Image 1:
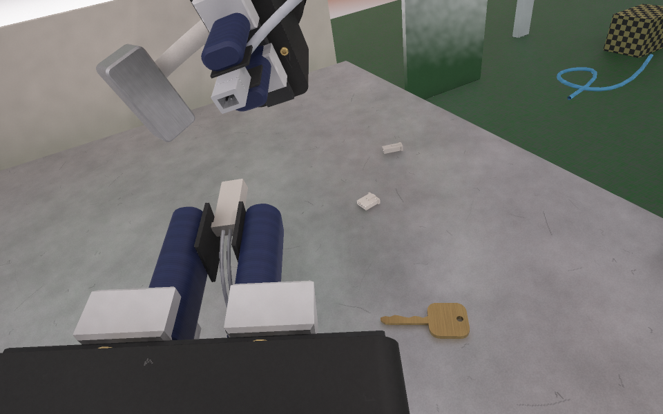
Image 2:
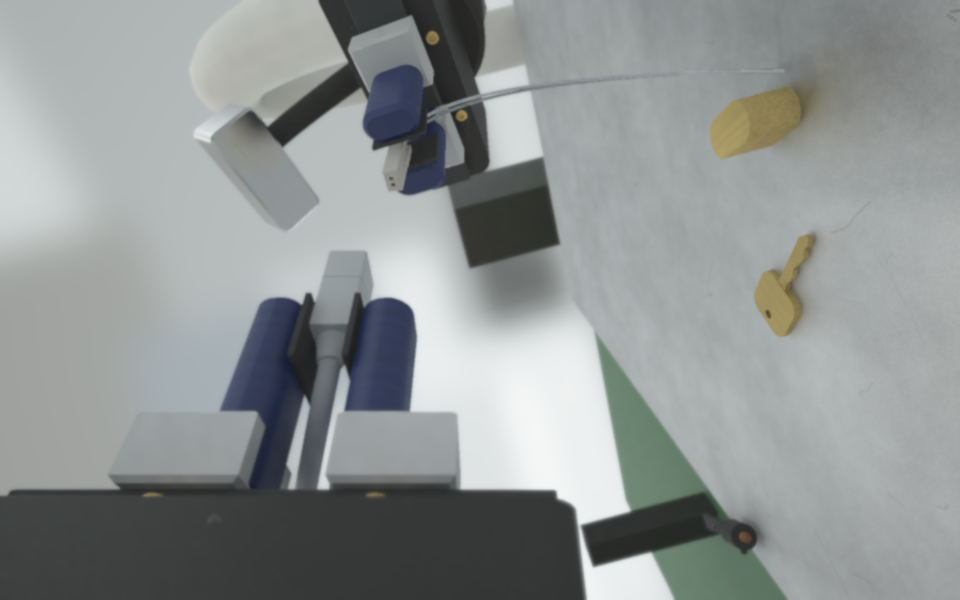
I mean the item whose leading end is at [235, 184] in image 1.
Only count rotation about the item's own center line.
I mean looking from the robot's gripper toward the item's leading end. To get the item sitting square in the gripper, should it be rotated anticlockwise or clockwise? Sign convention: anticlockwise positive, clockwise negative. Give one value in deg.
-9.8
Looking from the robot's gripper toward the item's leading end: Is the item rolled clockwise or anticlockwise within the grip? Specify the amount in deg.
anticlockwise, 9.8 degrees
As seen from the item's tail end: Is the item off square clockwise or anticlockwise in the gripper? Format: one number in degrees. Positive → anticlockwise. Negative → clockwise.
9.8
